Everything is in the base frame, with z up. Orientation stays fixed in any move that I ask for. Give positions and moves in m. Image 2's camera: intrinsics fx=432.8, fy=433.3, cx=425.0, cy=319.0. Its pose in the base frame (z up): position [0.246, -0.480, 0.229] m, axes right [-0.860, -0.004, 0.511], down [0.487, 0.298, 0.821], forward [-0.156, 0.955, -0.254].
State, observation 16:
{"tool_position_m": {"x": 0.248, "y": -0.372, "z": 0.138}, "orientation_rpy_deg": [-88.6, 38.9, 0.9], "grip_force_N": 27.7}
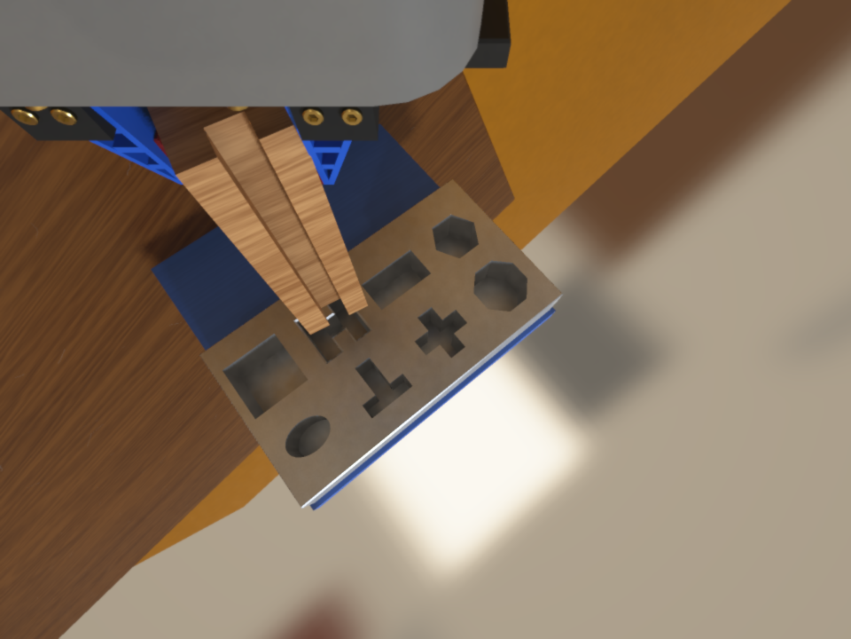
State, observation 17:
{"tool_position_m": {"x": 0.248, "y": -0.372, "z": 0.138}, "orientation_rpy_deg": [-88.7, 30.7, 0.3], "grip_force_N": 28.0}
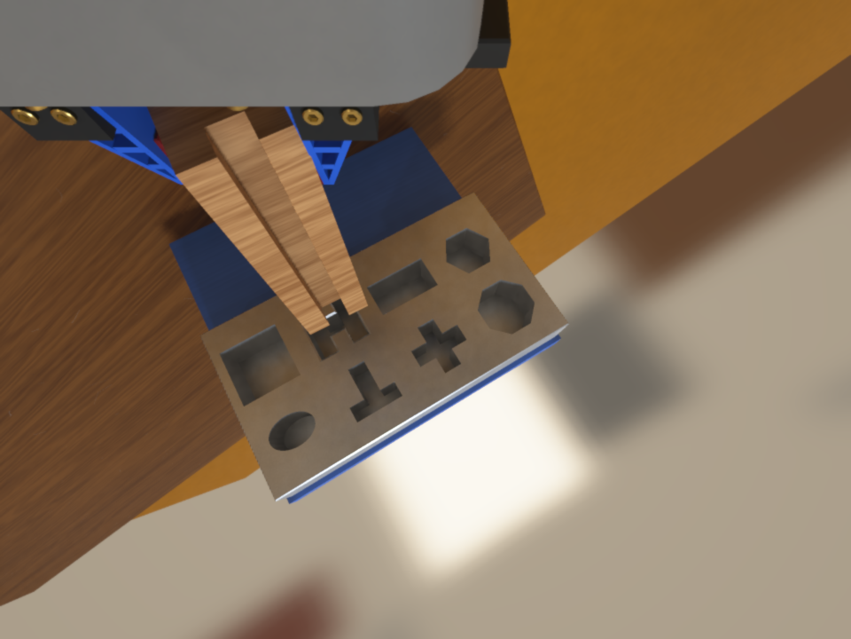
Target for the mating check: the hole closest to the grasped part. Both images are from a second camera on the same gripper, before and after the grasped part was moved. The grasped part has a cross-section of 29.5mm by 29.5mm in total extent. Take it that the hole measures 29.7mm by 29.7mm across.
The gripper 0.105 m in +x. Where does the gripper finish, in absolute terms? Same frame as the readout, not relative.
{"x": 0.353, "y": -0.372, "z": 0.138}
